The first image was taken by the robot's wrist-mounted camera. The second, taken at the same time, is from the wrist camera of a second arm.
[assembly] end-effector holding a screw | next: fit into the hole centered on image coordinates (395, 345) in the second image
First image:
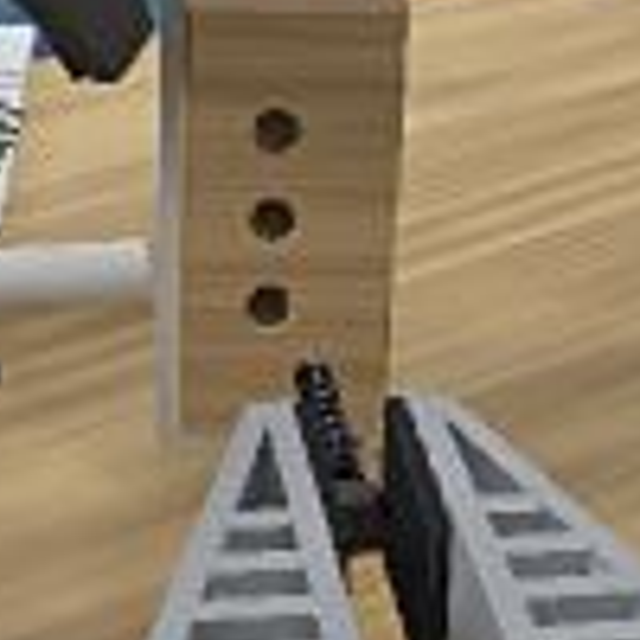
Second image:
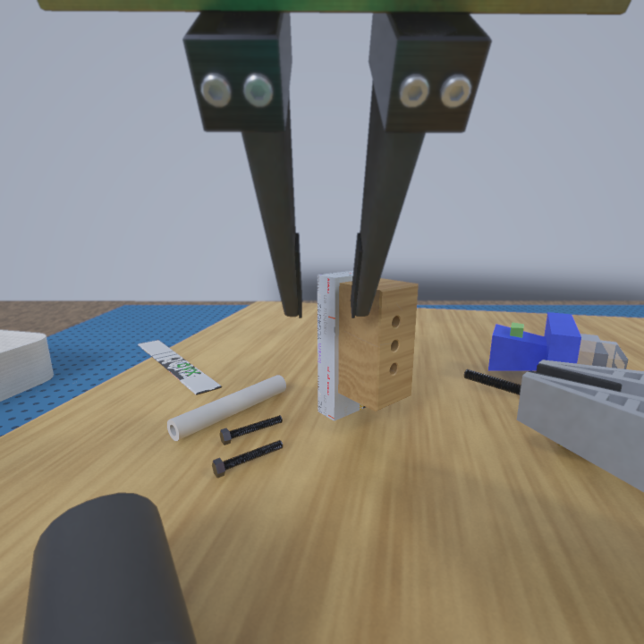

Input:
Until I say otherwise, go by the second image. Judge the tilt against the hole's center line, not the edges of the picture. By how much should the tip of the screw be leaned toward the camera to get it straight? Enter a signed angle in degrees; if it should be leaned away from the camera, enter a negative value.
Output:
-3°

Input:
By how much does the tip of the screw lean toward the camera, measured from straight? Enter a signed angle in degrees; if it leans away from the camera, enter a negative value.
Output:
3°

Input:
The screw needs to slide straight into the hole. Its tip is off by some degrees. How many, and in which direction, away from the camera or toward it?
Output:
3 degrees, toward the camera.

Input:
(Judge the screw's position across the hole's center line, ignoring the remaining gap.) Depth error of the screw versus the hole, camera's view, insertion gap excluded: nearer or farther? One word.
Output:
farther

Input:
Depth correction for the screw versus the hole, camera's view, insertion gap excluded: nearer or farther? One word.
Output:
nearer

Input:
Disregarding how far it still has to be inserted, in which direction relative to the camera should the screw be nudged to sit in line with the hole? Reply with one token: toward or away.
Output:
toward

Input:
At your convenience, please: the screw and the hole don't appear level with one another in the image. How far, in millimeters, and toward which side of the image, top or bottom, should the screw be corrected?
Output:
Toward the top, 2.0 mm
